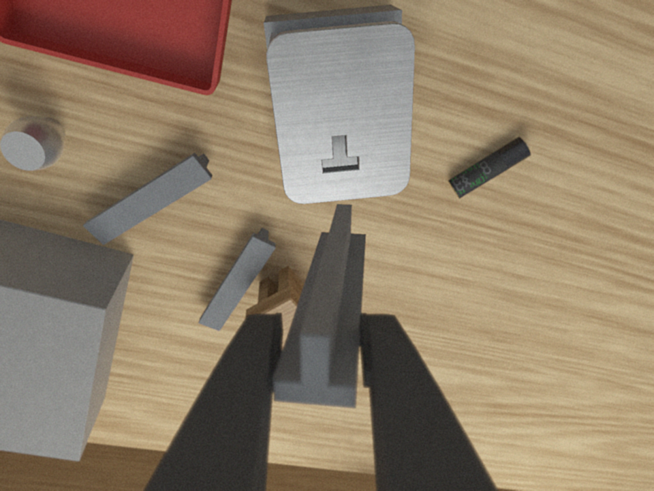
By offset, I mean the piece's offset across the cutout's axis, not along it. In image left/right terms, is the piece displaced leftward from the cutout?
Yes
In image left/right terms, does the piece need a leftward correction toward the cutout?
No
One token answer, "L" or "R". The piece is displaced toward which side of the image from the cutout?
L
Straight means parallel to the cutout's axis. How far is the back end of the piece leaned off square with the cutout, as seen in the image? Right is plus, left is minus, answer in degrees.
-7°
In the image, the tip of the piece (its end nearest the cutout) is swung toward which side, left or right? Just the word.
right
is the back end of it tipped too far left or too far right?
left
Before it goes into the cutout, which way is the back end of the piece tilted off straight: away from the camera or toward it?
The back end is tilted 13° toward the camera.
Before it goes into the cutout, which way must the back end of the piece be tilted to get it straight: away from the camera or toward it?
The back end must be tilted 13° away from the camera.
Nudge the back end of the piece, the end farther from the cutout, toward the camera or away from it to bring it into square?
Away from it
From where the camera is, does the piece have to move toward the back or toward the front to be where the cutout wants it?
front
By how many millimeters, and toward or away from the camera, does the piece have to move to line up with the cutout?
3 mm toward the camera.
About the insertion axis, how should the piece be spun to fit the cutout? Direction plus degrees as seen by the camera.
CCW 4°
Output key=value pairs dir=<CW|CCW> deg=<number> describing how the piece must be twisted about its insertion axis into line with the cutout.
dir=CCW deg=4
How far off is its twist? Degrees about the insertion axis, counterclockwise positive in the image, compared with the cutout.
-4
